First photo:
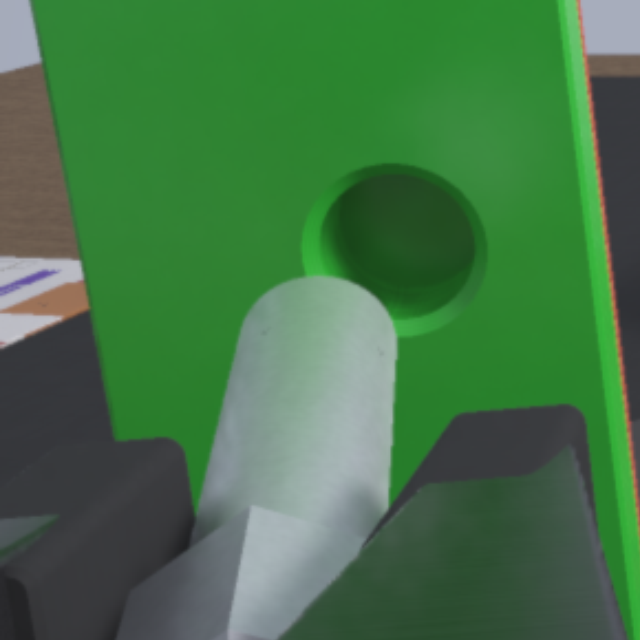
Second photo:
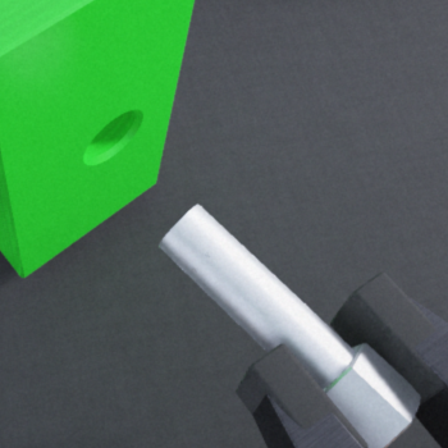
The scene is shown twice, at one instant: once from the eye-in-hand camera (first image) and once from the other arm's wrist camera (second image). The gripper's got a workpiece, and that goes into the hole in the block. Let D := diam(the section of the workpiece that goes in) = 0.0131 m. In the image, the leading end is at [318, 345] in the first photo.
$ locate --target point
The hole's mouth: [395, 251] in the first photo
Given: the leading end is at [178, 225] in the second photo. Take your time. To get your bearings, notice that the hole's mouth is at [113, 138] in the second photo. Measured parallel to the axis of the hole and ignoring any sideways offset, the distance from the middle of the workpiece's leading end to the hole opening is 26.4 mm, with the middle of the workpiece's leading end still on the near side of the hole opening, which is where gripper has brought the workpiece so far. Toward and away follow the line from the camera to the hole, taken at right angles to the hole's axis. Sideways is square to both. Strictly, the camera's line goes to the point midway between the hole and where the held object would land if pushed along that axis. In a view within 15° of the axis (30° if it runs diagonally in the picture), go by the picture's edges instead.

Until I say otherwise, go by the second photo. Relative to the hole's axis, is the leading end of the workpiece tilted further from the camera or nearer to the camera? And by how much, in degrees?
Nearer, 8 degrees

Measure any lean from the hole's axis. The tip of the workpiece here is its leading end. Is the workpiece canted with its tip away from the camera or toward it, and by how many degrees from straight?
Tip toward the camera, 8°

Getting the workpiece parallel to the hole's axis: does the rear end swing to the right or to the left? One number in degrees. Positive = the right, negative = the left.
-4

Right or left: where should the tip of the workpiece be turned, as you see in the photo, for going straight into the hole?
right

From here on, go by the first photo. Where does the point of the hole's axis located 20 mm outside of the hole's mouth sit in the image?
[360, 313]

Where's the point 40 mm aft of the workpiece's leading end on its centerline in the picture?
[283, 589]

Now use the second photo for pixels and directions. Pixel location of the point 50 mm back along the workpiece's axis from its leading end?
[353, 392]

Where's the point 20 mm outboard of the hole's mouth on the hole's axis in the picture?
[168, 197]

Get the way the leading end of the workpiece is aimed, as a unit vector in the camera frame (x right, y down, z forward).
[-0.70, -0.67, 0.25]

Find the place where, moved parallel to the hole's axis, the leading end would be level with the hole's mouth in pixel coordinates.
[105, 144]

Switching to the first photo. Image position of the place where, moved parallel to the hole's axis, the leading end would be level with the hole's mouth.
[370, 259]

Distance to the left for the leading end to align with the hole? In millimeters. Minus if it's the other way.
-1.8

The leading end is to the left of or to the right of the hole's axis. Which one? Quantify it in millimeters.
Left, 1.8 mm

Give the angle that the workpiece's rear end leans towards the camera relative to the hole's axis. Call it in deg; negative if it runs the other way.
-1
